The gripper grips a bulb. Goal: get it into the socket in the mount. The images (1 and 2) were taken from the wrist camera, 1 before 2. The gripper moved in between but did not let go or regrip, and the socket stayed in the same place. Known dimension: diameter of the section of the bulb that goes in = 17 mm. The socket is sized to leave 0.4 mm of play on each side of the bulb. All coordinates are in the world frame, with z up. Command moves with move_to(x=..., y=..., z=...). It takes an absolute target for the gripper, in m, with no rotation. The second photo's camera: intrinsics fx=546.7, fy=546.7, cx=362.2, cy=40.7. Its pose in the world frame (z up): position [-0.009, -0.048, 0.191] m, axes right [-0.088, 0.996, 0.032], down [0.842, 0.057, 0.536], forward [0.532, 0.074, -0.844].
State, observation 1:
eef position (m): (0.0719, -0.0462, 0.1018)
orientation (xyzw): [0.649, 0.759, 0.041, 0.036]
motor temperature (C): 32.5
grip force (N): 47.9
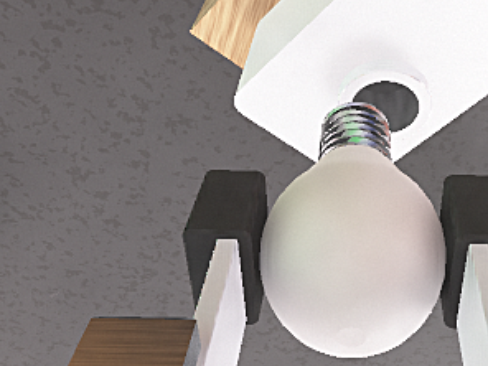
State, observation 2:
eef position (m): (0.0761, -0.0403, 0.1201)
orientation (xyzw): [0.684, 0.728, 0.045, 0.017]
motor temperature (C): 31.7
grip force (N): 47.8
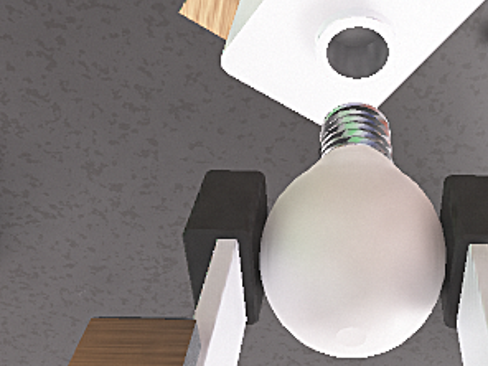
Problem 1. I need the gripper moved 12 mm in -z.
move_to(x=0.0761, y=-0.0403, z=0.1081)
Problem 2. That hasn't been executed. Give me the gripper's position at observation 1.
(0.0719, -0.0462, 0.1018)
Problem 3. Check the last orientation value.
[0.684, 0.728, 0.045, 0.017]
